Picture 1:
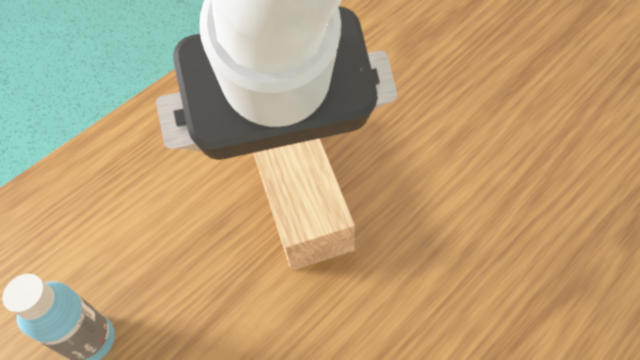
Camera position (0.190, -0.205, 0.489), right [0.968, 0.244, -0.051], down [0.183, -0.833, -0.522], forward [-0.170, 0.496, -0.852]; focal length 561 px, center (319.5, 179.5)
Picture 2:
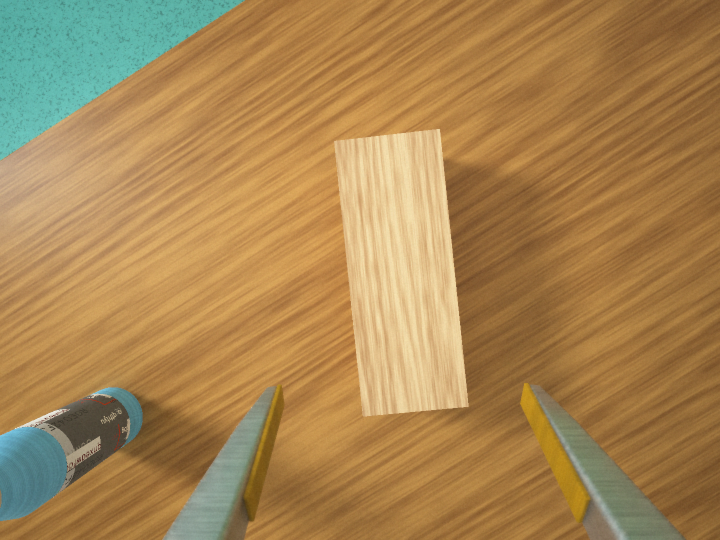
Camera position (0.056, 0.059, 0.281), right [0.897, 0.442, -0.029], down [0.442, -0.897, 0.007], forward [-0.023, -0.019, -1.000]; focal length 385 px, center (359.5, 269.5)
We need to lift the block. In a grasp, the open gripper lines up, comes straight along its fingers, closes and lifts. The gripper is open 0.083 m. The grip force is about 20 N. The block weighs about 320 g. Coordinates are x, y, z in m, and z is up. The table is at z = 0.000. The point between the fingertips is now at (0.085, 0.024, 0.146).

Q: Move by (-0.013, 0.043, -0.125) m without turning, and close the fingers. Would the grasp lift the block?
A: Yes
